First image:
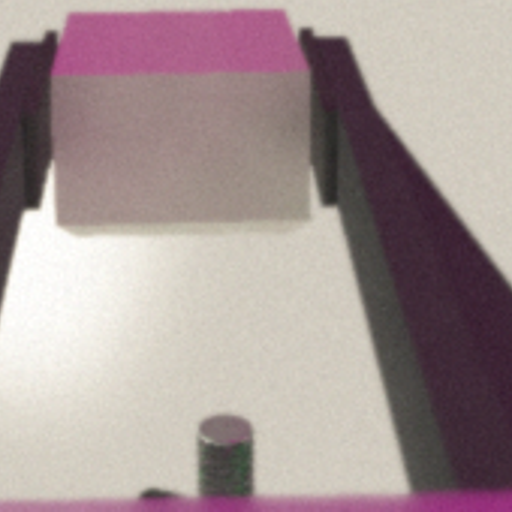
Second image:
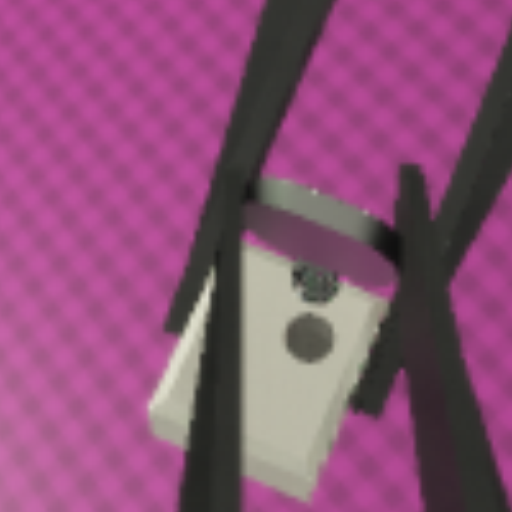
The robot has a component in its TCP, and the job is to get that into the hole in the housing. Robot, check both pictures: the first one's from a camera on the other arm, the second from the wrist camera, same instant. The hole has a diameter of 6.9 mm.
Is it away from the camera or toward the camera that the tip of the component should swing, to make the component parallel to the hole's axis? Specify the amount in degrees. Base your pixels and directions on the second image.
0°
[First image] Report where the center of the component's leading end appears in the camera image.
(225, 427)
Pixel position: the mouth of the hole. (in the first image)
(222, 205)
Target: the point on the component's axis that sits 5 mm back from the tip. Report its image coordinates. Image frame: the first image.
(225, 474)
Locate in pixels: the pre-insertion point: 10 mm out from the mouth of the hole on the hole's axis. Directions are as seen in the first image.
(223, 302)
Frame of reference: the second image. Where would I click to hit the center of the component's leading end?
(315, 283)
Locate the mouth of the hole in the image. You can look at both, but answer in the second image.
(309, 337)
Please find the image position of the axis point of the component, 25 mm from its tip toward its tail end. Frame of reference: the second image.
(324, 210)
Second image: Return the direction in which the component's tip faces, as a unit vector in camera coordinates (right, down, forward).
[0.00, 0.41, 0.91]
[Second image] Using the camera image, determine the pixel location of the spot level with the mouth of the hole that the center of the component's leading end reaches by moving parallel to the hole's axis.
(309, 337)
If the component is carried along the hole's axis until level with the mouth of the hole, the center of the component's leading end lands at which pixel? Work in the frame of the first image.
(222, 205)
